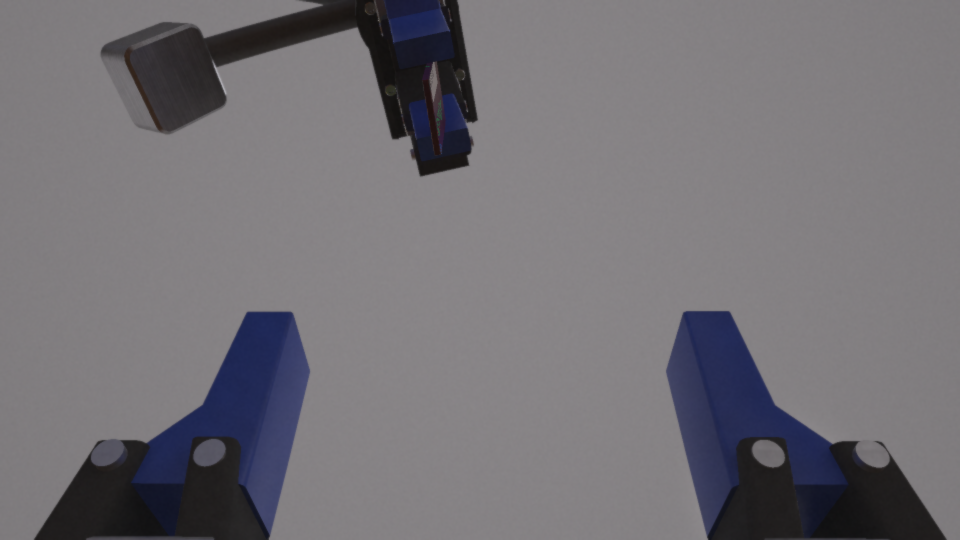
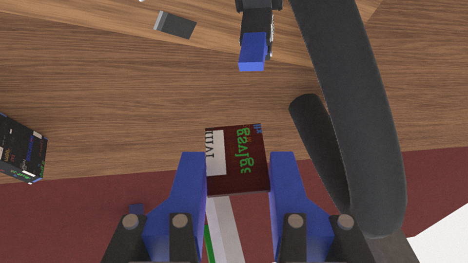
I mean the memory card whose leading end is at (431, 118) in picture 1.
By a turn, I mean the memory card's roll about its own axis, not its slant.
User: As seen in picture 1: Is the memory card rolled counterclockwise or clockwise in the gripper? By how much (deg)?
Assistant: clockwise, 2°
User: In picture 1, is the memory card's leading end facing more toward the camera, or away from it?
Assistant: toward
